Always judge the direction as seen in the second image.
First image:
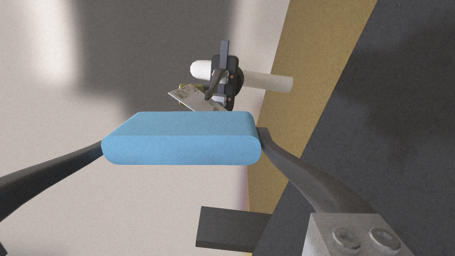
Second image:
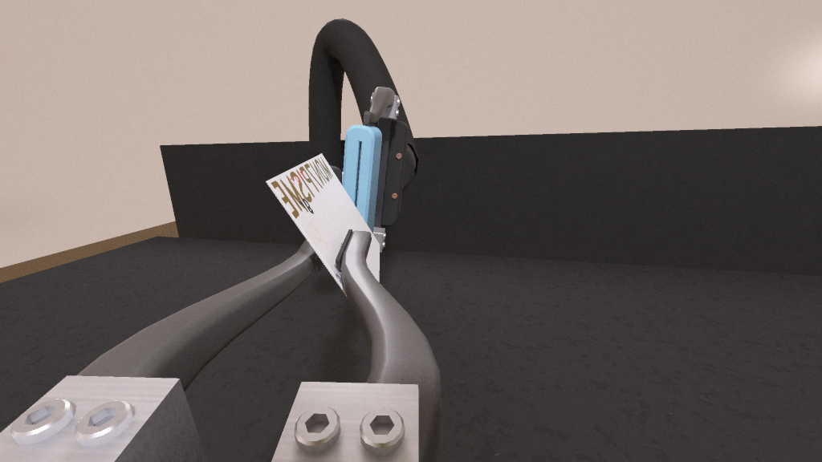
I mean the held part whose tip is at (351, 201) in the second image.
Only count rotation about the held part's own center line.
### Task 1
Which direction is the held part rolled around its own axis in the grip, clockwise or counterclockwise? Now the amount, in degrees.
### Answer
Counterclockwise, 30°
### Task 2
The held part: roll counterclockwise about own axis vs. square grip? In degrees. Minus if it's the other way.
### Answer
30
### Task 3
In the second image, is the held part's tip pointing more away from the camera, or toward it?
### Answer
Away
